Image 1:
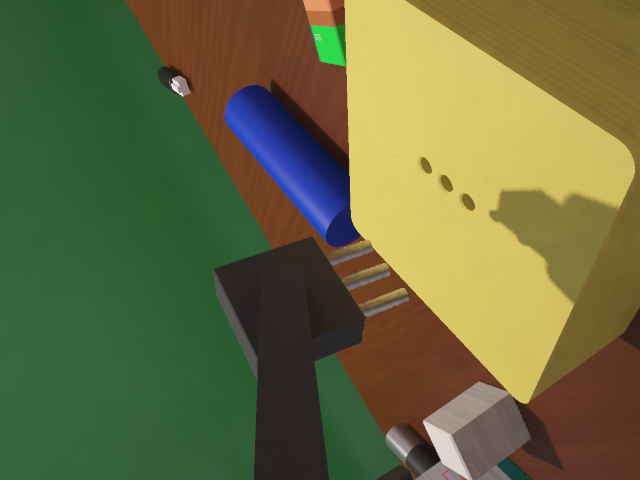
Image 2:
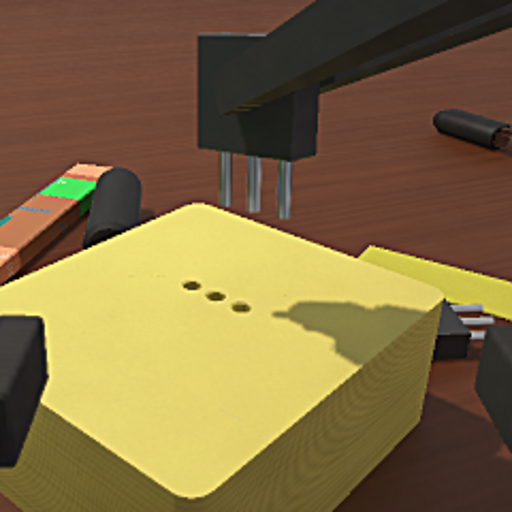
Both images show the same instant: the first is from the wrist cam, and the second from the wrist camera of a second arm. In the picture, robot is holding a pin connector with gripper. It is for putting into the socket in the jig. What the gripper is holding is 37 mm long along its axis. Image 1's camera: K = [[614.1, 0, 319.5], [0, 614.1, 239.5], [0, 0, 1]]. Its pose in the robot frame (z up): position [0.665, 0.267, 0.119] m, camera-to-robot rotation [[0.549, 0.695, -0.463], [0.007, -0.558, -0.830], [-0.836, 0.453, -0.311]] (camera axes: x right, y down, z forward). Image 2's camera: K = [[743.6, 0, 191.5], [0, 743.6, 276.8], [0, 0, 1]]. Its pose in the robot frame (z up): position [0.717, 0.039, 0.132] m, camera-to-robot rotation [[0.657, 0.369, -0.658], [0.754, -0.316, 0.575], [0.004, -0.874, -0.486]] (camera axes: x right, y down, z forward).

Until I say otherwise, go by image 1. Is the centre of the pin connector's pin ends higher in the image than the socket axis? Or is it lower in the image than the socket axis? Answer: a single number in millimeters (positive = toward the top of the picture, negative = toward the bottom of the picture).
-10.8
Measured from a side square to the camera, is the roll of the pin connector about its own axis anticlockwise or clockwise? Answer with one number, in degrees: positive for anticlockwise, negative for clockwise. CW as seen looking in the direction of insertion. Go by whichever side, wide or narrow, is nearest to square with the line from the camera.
34
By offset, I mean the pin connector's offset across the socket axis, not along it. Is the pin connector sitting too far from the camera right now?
No
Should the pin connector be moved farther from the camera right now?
Yes
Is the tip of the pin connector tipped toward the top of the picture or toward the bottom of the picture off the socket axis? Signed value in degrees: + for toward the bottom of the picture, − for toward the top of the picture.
9
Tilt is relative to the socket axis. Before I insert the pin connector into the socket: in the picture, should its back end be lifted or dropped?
Dropped
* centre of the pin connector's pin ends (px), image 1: (386, 269)
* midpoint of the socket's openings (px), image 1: (445, 184)
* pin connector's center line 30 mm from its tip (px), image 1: (265, 313)
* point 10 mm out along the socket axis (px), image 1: (413, 201)
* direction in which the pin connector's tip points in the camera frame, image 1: [0.90, -0.30, 0.33]
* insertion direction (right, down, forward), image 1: [0.84, -0.45, 0.31]
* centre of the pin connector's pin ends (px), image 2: (253, 210)
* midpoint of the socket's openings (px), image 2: (216, 295)
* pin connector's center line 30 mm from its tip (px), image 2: (256, 68)
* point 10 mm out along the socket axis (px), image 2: (217, 259)
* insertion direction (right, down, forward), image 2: [0.00, 0.87, 0.49]
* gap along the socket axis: 27.0 mm
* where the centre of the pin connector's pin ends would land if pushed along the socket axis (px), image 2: (248, 315)
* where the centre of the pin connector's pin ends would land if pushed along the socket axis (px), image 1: (476, 217)
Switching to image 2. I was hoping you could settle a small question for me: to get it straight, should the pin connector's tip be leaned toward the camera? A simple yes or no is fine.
No
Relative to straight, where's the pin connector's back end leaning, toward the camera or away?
It's leaning away from the camera.
